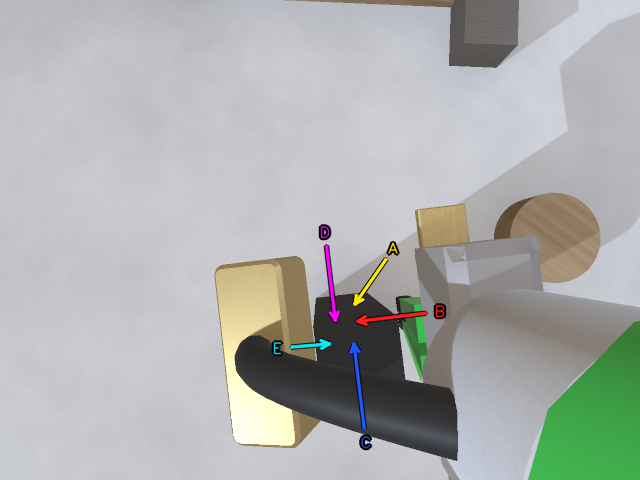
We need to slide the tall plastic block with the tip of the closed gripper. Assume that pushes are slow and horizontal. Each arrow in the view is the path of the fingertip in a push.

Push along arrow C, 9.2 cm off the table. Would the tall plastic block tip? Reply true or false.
true
